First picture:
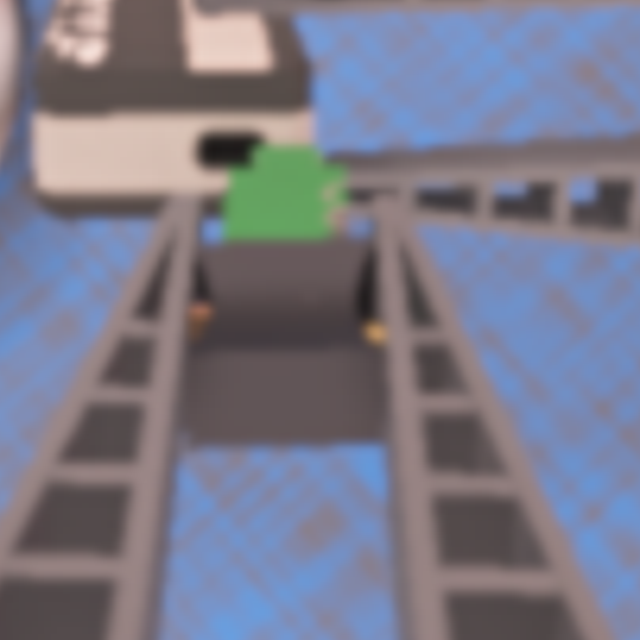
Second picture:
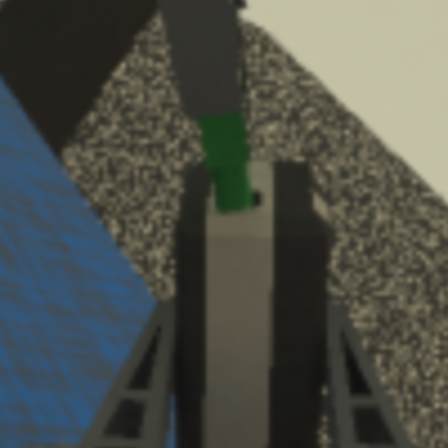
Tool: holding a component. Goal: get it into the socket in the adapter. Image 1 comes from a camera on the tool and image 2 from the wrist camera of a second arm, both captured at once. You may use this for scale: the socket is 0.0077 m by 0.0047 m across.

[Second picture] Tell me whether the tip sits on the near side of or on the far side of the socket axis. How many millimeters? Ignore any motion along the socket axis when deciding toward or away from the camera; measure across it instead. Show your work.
The second picture: tip at (234, 204), socket at (243, 198)
The first picture: tip at (288, 162), socket at (231, 150)
Let g be the gap along the axis, d the offset away from the second picture's camera, and s the offset to the right in the second picture
s ≈ -1.1 mm
In the second picture it looks -0.7 mm out along the axis: 0.95 g + 0.3 d = -0.7
In the first picture it looks 5.5 mm across the axis (right is positive): -0.99 d + 0.14 s = 5.5
Solving: g = 1.1 mm, d = -5.7 mm
So: 5.7 mm to the near side
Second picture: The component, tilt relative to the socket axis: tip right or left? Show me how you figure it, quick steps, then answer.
Tip at (234, 204)
10 mm back along its center line: (221, 121)
If it were straight, that would be at (235, 122)
The difference has a component of 14.4 px left
At about 8.62 px/mm, that's 14.4 / 8.62 = 1.7 mm
Its tail end leans asin(1.7 / 10) = 10° that way, so its tip points right
So: Right
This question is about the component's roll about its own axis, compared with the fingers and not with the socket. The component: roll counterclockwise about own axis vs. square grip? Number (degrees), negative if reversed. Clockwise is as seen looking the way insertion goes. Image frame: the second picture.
4
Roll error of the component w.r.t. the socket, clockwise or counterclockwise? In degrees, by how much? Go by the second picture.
4° counterclockwise
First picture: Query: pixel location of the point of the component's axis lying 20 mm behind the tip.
(286, 267)
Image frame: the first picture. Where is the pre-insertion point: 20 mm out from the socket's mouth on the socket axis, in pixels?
(242, 220)
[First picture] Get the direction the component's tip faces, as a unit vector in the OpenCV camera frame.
[0.04, -0.43, 0.90]
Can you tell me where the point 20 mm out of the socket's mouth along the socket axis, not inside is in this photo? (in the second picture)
(246, 36)
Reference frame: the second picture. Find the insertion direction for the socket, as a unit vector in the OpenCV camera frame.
[-0.01, 0.94, 0.33]
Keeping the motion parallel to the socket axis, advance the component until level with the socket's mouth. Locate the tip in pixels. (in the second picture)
(234, 213)
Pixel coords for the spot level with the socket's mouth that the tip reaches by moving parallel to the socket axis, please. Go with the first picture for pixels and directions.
(287, 159)
